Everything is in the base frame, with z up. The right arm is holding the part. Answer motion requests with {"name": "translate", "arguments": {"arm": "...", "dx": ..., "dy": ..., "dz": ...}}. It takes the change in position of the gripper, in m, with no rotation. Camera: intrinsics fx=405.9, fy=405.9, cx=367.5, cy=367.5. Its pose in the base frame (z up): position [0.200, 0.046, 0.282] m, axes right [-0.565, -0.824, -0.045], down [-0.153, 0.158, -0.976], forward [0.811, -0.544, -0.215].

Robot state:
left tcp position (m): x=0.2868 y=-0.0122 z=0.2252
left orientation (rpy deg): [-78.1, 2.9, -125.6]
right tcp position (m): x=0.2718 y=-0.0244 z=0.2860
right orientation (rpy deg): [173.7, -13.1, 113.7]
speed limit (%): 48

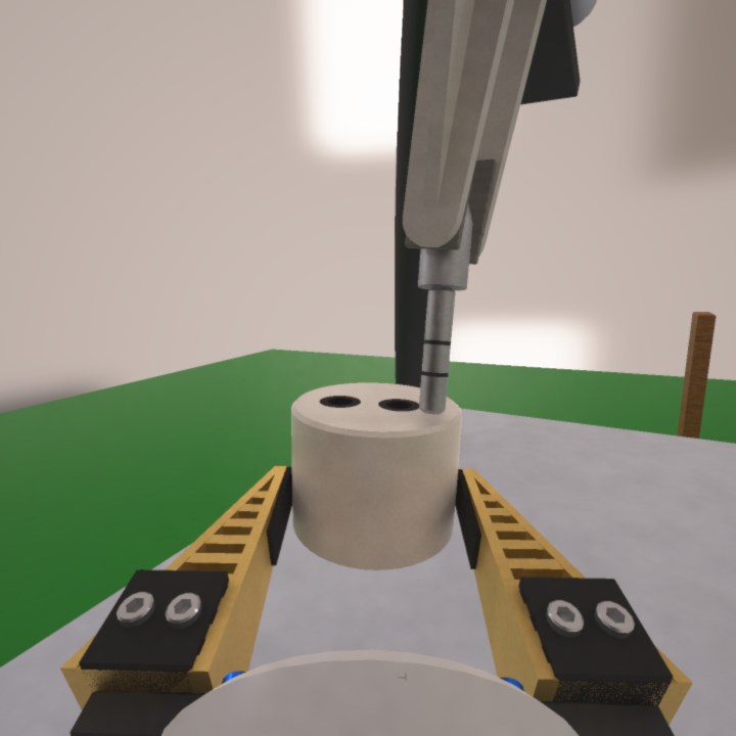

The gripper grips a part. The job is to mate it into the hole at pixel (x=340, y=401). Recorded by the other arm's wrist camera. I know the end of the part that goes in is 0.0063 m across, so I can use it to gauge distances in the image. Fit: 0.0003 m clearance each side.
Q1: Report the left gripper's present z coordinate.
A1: 0.2252
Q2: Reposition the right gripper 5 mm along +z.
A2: {"name": "translate", "arguments": {"arm": "right", "dx": 0.0000, "dy": 0.0000, "dz": 0.0050}}
